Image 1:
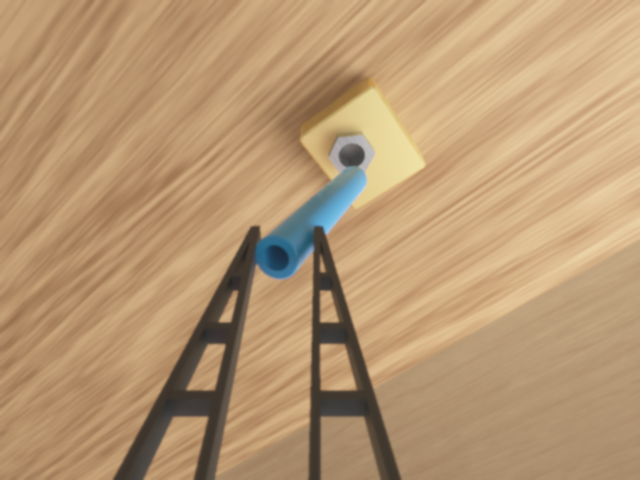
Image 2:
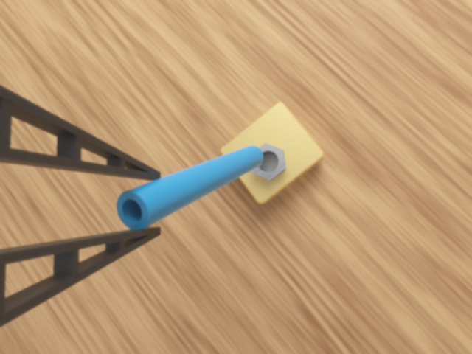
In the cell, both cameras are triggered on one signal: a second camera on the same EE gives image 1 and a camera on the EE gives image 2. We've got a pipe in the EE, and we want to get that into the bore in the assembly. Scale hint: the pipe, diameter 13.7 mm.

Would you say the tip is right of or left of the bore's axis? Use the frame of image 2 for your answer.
Left
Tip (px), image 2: (252, 156)
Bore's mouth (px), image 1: (351, 155)
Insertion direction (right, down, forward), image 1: [0.00, -0.55, 0.84]
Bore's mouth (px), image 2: (267, 161)
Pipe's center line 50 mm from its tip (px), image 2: (211, 175)
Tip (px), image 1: (353, 179)
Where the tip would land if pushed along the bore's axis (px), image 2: (262, 163)
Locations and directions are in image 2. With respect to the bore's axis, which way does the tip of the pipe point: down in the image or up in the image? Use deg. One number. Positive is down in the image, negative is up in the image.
-17
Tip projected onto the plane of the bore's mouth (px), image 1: (349, 149)
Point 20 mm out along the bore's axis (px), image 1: (354, 170)
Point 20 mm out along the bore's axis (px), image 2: (263, 157)
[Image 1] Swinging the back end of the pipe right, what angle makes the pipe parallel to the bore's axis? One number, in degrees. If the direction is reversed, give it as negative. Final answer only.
14
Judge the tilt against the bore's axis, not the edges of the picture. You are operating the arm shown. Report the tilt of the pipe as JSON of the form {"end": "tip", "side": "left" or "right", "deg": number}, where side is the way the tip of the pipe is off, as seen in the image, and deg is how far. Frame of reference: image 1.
{"end": "tip", "side": "right", "deg": 14}
